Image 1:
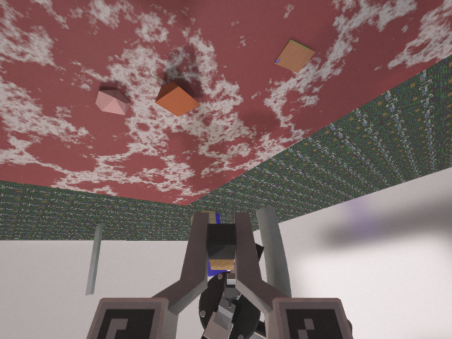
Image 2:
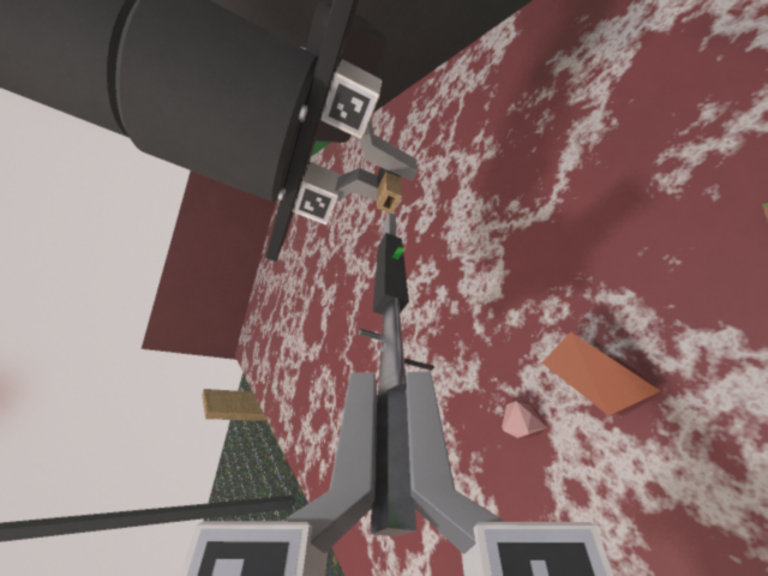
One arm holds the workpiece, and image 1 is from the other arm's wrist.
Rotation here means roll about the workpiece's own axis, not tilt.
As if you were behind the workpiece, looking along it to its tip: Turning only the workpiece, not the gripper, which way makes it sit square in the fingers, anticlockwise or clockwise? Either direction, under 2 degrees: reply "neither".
anticlockwise
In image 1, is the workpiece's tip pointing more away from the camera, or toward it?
toward
